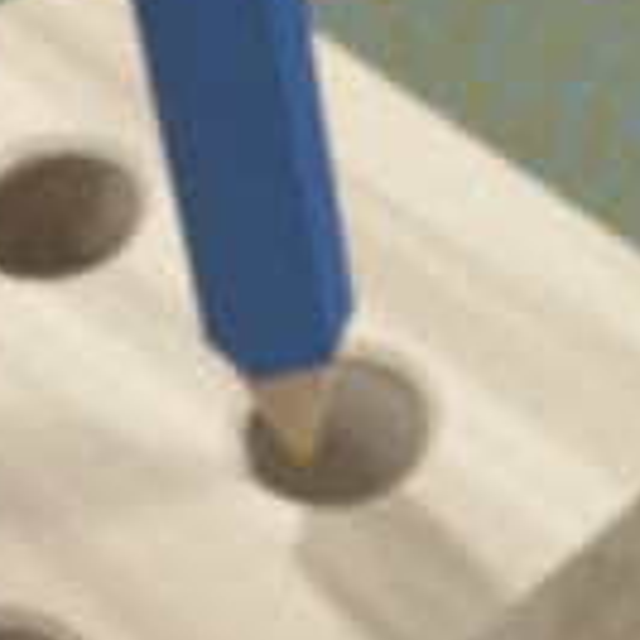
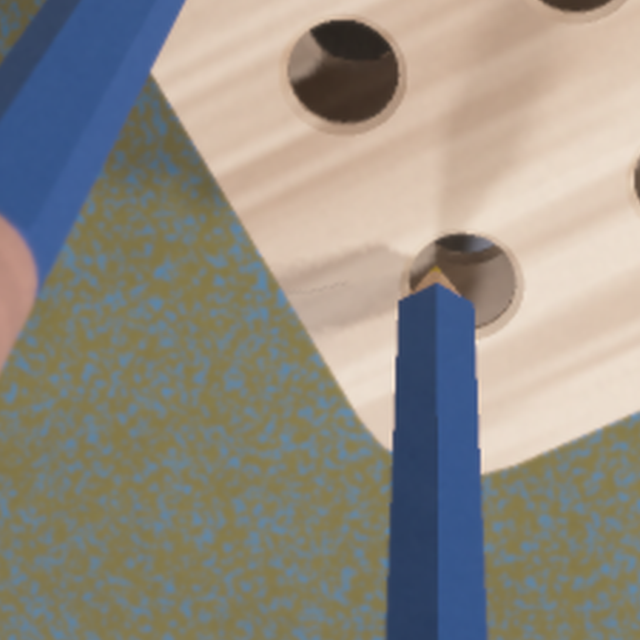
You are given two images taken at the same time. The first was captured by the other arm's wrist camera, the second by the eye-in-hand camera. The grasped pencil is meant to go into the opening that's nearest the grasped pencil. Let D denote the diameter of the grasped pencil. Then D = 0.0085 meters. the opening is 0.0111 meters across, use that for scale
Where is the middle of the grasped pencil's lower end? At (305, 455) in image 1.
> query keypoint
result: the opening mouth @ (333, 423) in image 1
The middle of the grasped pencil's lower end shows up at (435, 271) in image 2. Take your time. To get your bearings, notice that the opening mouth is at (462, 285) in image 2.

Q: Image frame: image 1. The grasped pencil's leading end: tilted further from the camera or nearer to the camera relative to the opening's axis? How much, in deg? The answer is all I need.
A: Nearer, 2 degrees
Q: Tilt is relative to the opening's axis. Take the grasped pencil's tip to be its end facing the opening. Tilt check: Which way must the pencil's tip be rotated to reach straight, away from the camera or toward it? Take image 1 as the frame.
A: The tip must be rotated 2° away from the camera.
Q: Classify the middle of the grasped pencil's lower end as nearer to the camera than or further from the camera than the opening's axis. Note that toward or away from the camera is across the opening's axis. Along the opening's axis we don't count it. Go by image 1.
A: Nearer
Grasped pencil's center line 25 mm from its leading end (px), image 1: (246, 143)
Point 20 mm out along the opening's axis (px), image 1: (290, 190)
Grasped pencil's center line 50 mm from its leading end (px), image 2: (435, 554)
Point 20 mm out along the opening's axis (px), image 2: (458, 379)
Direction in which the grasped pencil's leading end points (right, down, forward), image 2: [0.00, -0.37, 0.93]
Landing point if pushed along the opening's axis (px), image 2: (435, 265)
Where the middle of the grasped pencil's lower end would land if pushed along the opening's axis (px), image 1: (307, 469)
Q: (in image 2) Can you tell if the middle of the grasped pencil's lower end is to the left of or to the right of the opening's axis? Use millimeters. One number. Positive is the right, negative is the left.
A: -2.8
